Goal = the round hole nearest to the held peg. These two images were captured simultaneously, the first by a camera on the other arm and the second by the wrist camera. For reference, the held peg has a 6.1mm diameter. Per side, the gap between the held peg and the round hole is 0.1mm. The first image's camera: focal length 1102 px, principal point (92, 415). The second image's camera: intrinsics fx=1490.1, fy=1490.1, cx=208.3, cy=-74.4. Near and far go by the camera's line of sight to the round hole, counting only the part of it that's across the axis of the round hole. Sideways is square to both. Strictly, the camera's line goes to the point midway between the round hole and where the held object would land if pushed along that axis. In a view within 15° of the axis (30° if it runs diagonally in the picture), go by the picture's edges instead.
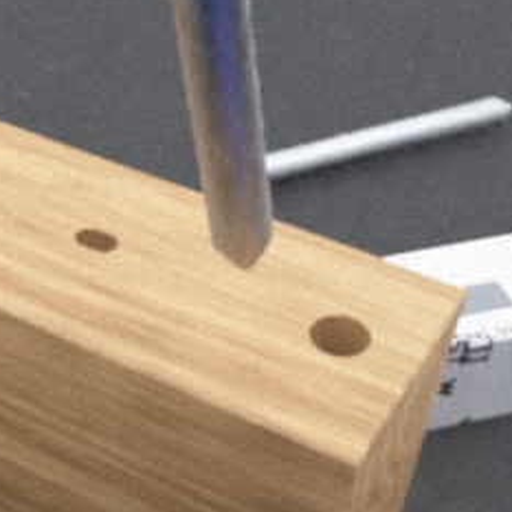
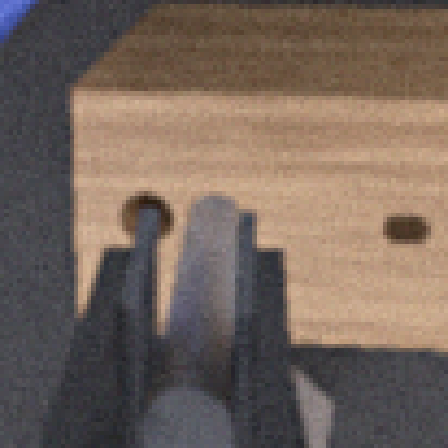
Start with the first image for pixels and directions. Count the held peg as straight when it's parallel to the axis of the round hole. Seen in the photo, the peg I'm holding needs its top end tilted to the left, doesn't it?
No
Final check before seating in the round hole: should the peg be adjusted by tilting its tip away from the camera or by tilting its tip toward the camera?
It should be adjusted by tilting its tip 4.3° toward the camera.
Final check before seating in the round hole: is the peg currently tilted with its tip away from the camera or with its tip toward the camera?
It is tilted with its tip 4.3° away from the camera.
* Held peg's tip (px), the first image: (246, 263)
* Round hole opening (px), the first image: (340, 335)
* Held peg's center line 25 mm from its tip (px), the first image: (215, 39)
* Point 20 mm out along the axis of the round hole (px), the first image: (372, 173)
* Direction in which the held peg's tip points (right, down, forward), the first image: [0.20, 0.64, 0.74]
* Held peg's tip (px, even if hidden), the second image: (216, 214)
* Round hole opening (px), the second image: (146, 218)
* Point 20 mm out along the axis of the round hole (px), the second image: (105, 285)
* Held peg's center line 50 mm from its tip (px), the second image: (197, 357)
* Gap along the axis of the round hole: 8.1 mm
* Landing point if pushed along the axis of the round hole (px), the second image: (228, 190)
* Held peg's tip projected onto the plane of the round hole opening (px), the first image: (239, 323)
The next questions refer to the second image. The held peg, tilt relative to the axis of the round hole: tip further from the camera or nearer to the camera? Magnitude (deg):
Further, 10.4°
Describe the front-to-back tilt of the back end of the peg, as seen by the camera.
Leaning toward the camera
